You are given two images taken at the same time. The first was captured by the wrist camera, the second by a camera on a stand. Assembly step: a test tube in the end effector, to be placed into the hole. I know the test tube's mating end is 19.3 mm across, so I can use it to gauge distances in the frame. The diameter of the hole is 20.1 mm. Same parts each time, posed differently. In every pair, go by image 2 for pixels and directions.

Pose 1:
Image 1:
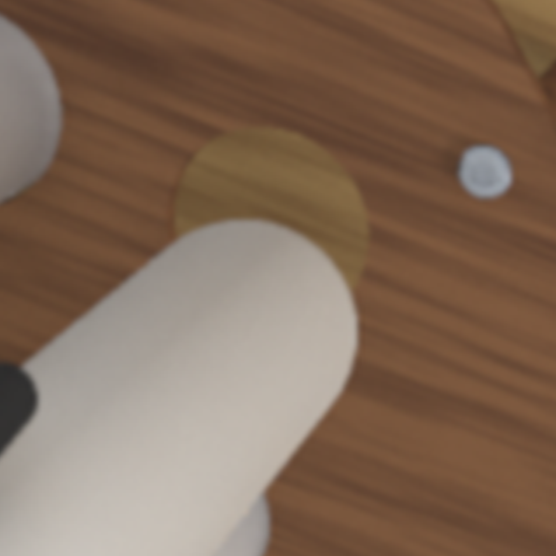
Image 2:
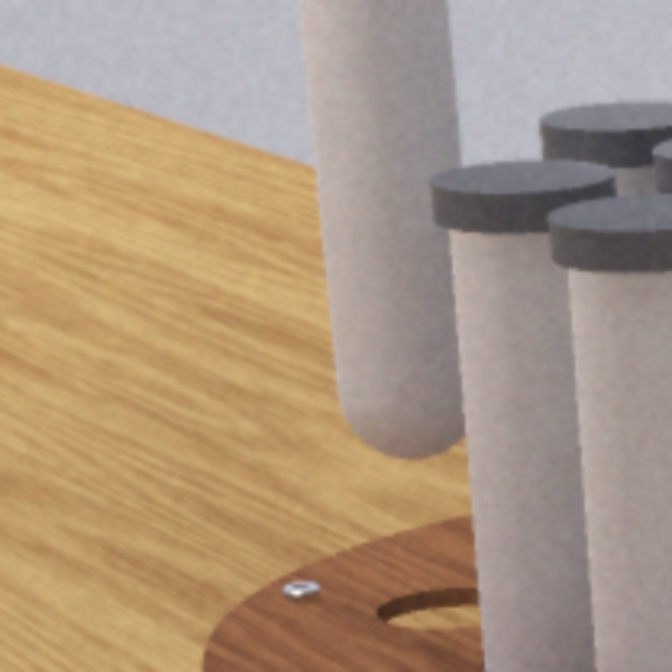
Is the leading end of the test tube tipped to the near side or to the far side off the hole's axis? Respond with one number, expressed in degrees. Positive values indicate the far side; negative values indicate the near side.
0
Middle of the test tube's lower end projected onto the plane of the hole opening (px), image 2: (429, 598)
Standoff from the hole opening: 20.1 mm

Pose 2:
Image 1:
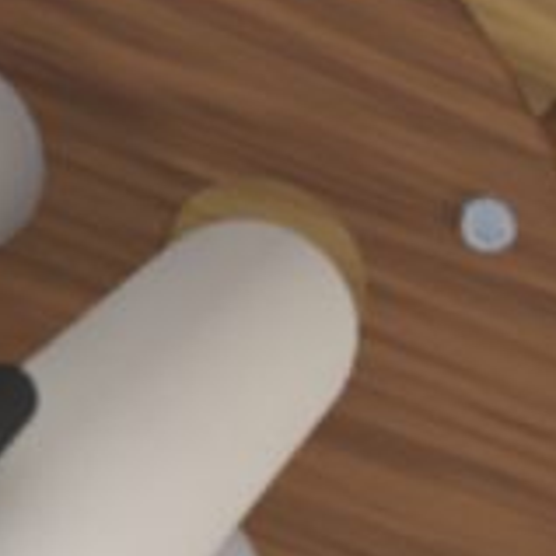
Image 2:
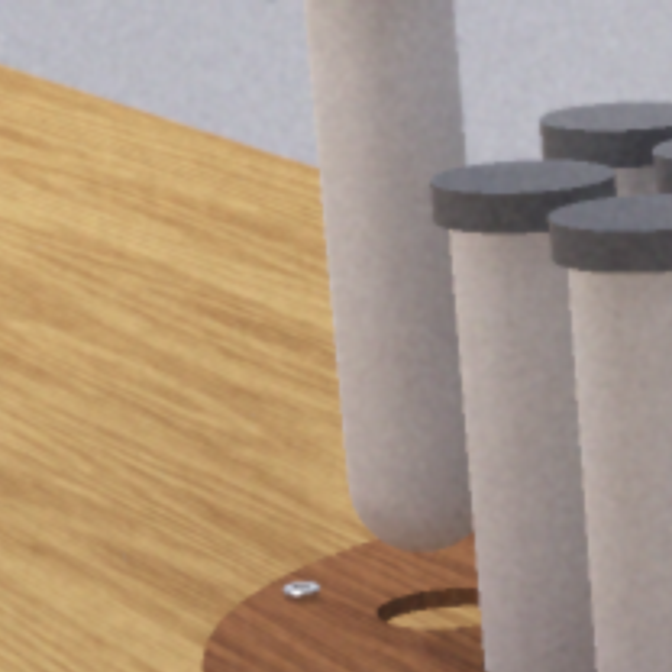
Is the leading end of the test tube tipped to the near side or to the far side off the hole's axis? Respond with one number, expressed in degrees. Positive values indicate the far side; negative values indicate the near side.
0
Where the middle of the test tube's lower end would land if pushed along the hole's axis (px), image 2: (431, 605)
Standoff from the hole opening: 8.0 mm

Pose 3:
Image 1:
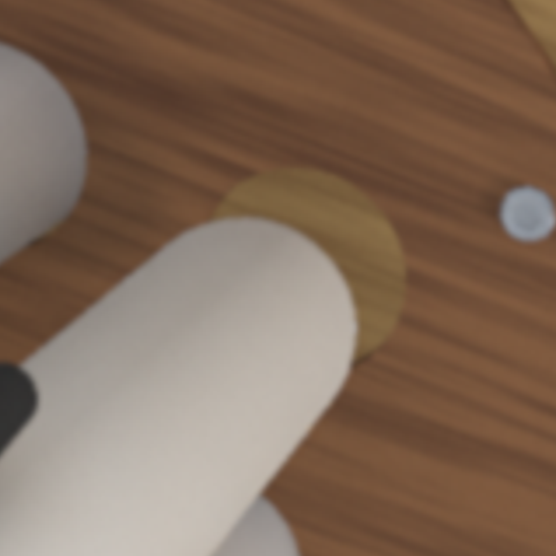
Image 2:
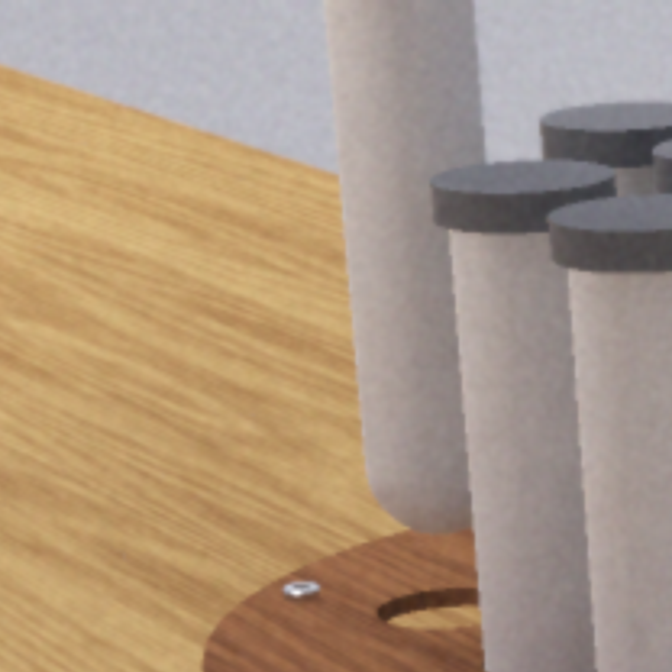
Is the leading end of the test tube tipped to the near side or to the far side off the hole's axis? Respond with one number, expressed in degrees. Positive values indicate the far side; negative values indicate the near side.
0
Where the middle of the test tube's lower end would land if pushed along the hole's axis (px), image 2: (449, 608)
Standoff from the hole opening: 10.9 mm
